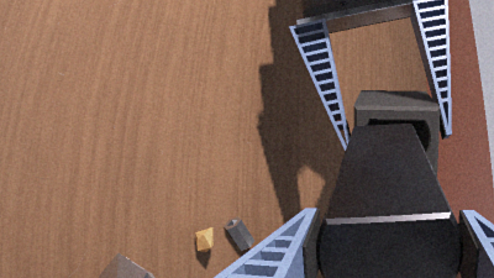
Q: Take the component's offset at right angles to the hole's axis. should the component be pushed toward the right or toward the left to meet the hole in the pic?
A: toward the right
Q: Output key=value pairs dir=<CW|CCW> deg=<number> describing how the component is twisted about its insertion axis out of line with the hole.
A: dir=CCW deg=4
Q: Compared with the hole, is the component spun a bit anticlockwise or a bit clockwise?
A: anticlockwise
